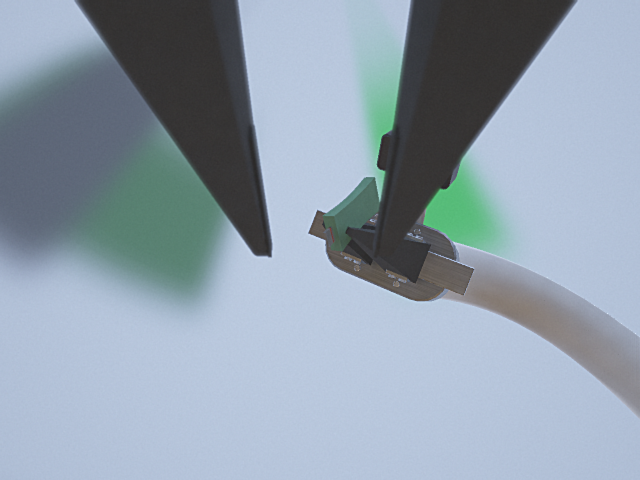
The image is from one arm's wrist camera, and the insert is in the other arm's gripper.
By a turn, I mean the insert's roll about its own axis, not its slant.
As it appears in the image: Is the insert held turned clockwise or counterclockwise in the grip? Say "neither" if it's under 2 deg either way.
Counterclockwise
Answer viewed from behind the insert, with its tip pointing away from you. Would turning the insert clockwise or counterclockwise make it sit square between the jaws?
Counterclockwise
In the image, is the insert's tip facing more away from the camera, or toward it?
Toward
